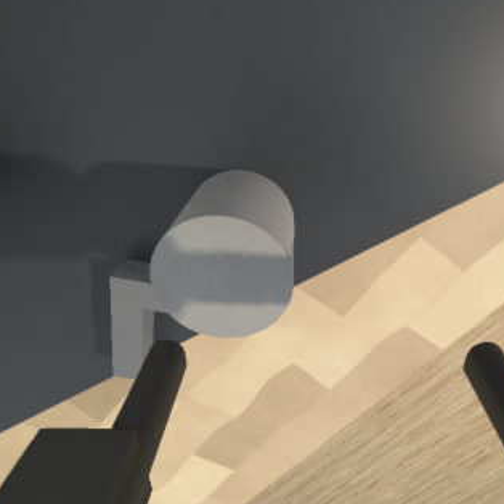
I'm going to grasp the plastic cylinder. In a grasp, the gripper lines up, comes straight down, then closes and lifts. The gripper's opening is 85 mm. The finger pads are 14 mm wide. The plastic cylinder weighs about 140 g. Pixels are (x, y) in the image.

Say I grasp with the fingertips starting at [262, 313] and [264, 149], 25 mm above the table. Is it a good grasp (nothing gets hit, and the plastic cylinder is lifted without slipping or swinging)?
Yes
